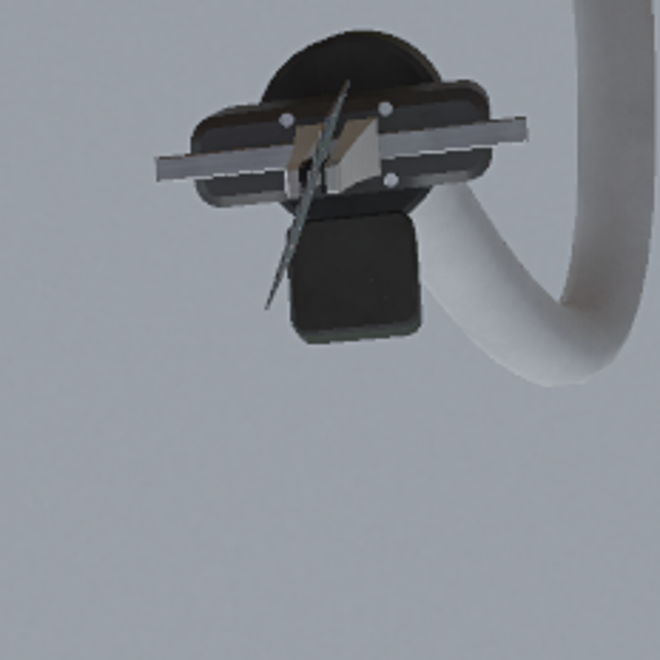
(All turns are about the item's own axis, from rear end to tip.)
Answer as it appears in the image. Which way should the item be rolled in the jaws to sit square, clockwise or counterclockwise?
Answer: counterclockwise
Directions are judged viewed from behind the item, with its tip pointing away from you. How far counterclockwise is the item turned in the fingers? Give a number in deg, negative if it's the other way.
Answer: 23.9
